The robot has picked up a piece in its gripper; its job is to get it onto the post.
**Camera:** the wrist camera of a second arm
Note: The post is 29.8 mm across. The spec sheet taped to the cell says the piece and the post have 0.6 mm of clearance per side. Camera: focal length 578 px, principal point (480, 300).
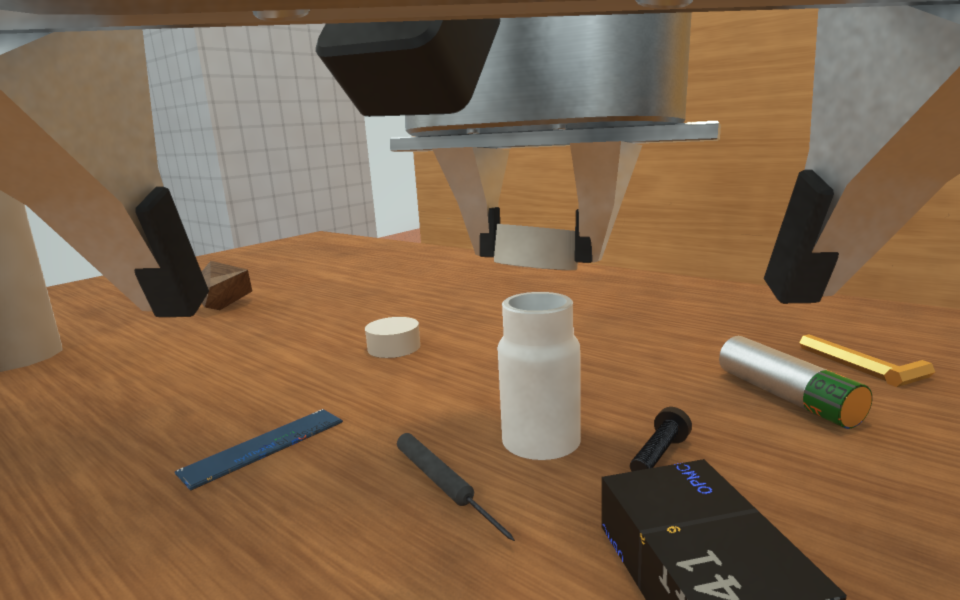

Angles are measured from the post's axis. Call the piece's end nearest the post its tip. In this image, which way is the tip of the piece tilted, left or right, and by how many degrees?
Left, 8 degrees

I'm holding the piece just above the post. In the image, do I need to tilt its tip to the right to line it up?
Yes

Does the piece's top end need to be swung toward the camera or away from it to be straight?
The top end needs to be swung toward the camera.

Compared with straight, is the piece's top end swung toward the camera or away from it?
The top end is swung away from the camera.
